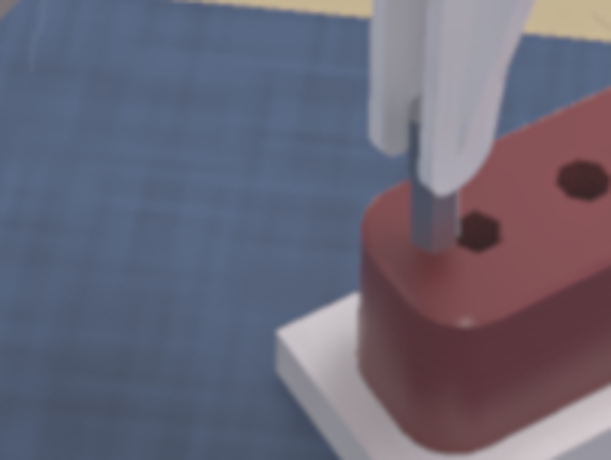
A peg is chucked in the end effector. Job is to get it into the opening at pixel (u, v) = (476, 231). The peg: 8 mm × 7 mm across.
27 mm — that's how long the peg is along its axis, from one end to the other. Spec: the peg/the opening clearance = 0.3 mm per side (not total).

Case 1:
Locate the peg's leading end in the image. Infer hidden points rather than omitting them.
(434, 233)
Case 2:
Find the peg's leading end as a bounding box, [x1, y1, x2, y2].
[410, 214, 458, 253]
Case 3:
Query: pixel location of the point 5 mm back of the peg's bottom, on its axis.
(434, 212)
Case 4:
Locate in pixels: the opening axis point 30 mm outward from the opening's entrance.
(486, 95)
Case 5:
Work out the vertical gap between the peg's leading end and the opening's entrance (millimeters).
3.7 mm
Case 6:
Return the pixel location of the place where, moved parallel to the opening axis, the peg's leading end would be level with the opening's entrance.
(433, 250)
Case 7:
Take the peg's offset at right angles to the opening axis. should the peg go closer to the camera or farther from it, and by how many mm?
farther from the camera, 4.4 mm
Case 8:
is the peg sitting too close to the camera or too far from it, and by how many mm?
too close to the camera, 4.4 mm
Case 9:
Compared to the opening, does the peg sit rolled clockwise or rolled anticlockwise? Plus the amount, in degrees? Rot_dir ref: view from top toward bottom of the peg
Clockwise, 7 deg
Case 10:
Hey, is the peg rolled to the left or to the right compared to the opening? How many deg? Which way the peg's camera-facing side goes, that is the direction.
Left, 7 deg
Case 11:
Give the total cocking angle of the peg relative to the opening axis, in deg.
3 deg
